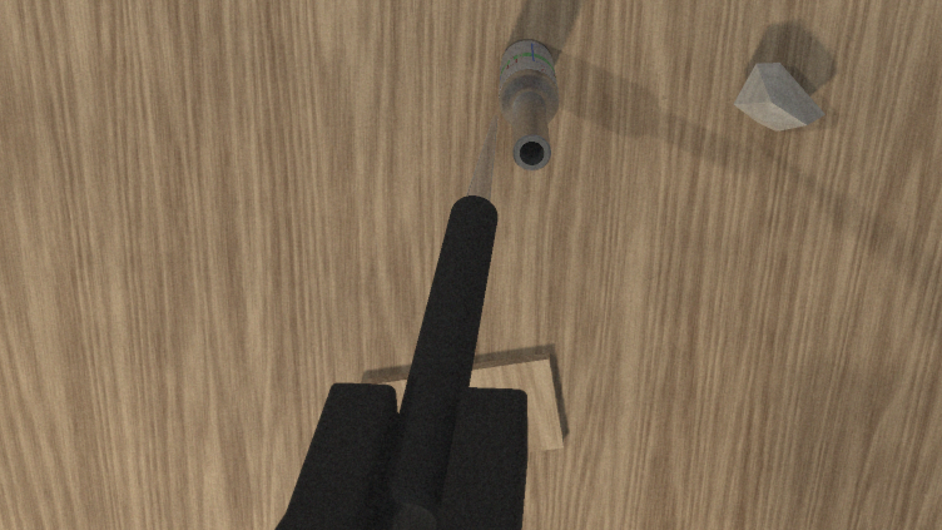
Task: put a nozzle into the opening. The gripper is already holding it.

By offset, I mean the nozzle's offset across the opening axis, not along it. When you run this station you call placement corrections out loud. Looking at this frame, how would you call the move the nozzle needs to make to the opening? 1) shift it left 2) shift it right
2
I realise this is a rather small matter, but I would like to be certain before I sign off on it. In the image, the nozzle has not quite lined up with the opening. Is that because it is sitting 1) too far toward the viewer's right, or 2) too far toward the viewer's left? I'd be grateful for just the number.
2
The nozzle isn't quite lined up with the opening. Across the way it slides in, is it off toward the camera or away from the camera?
toward
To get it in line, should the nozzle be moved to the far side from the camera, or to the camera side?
To the far side from the camera, 11 mm.
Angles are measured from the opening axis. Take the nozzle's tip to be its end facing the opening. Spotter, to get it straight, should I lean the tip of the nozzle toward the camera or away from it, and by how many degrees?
Away from the camera, 10°
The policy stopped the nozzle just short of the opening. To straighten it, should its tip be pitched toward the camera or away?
Its tip should be pitched away from the camera.
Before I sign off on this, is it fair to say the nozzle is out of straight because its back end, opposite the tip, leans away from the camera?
Yes
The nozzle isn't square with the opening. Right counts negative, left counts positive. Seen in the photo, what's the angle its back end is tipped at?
4°
